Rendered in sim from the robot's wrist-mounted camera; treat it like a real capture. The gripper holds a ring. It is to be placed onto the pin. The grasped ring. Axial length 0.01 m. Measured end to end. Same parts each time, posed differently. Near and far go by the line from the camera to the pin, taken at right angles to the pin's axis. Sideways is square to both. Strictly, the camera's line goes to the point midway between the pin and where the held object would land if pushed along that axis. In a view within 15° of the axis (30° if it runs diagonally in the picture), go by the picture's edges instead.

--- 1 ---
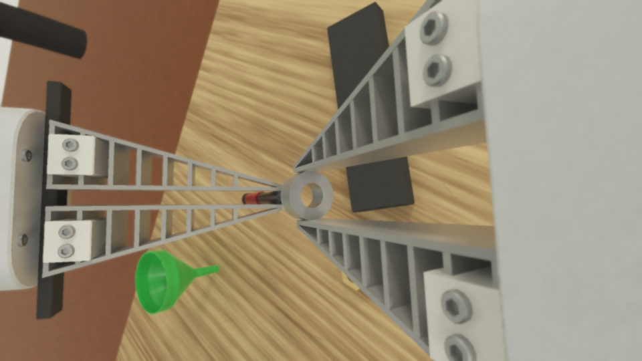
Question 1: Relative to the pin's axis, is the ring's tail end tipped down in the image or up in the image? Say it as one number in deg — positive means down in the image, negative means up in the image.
0
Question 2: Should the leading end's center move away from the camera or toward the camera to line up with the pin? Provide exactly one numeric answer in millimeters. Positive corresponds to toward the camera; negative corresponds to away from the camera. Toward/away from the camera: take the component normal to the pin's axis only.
0.0
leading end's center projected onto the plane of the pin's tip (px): [284, 197]

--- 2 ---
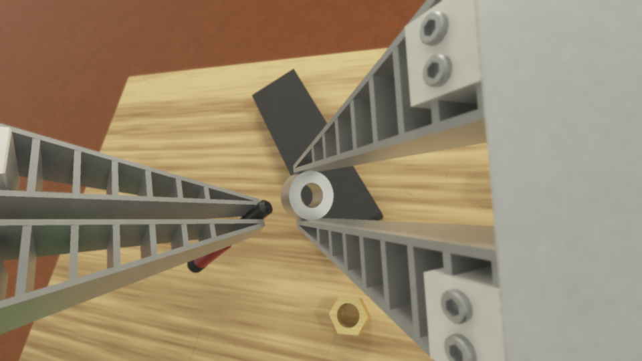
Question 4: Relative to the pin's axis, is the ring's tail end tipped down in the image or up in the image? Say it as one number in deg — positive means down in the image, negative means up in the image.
13
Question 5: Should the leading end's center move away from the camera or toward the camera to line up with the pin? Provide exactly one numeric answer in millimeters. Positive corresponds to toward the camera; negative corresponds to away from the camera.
12.2
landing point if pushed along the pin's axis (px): [290, 205]

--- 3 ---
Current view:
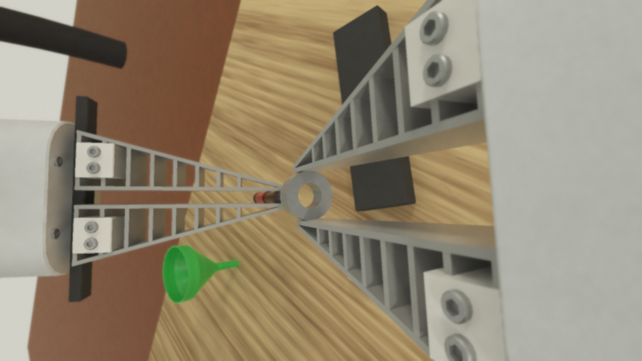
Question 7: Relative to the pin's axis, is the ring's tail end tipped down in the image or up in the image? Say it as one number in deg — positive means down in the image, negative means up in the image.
0
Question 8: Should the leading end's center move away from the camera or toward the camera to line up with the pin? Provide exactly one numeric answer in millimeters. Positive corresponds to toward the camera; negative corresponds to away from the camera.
-0.3
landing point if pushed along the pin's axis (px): [283, 197]

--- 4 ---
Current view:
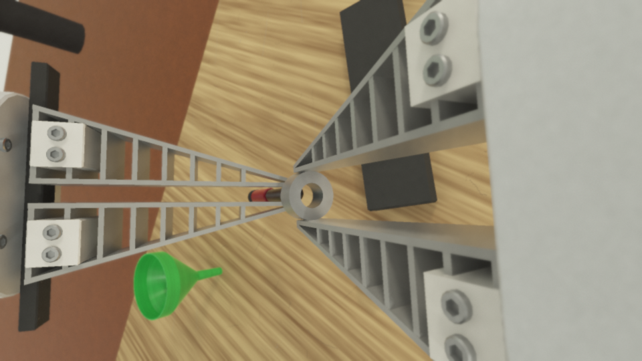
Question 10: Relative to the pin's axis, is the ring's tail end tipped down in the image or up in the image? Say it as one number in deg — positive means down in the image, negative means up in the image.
1
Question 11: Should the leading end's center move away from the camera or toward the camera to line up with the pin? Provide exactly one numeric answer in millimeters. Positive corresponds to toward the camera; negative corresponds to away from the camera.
0.9
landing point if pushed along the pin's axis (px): [299, 195]

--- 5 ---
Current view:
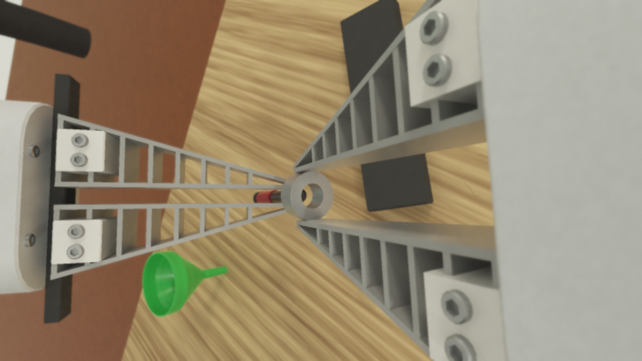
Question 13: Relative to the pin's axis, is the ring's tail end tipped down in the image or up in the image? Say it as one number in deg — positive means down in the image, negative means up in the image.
3
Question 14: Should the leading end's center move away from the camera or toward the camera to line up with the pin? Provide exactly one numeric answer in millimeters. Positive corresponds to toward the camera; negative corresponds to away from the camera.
-4.7
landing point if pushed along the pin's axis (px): [292, 196]

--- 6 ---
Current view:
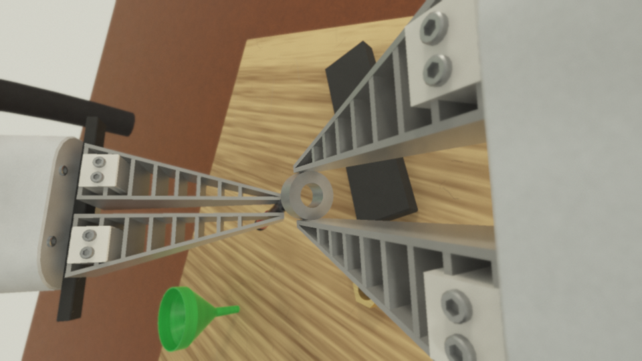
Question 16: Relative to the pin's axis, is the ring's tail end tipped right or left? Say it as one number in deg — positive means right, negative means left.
7
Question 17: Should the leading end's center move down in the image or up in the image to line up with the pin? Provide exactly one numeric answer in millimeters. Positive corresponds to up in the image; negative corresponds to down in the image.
3.8
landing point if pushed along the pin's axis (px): [284, 210]

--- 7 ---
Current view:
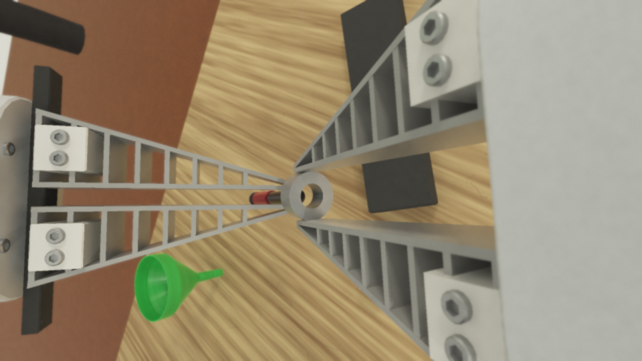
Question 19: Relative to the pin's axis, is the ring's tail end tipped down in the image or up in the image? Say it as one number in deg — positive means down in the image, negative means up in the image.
4
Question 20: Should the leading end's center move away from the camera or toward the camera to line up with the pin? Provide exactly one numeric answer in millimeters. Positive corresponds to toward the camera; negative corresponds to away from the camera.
0.0
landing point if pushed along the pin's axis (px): [299, 195]

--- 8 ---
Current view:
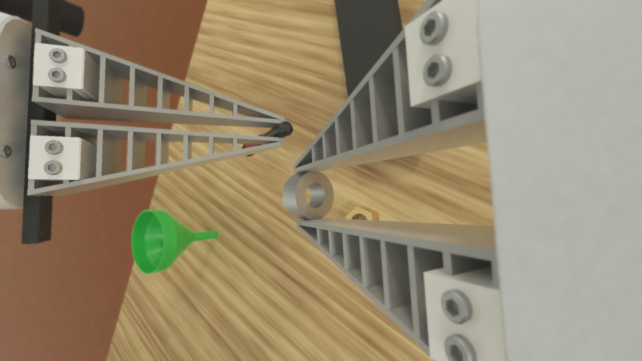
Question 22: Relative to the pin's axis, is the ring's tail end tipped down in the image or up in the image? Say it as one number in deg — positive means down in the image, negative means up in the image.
4
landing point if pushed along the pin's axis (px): [293, 196]
